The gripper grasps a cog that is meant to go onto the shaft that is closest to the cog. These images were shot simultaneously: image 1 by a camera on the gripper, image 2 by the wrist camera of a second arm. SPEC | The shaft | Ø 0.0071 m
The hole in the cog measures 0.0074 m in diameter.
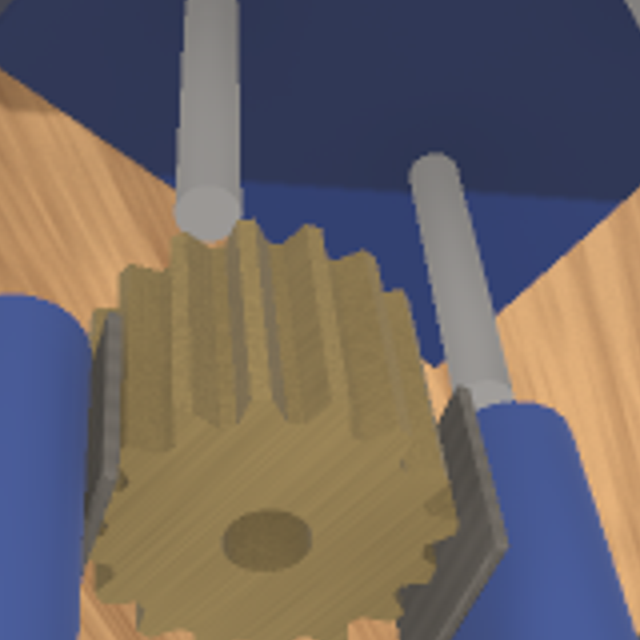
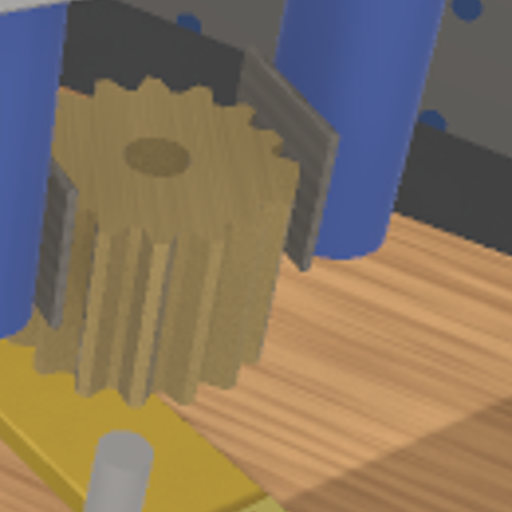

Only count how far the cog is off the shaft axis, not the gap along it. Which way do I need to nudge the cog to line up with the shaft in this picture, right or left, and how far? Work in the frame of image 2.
Right, 2.5 mm
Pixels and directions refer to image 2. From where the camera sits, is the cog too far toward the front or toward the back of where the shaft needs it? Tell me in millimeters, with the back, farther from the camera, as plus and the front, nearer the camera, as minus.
-3.4 mm
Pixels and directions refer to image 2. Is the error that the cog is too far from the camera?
No
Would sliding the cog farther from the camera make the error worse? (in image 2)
No
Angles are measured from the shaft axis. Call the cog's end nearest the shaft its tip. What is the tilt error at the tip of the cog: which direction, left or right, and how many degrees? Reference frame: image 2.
Right, 2°
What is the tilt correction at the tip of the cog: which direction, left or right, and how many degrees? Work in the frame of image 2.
Left, 2°
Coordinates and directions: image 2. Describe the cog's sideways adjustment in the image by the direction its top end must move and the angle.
Right, 2°
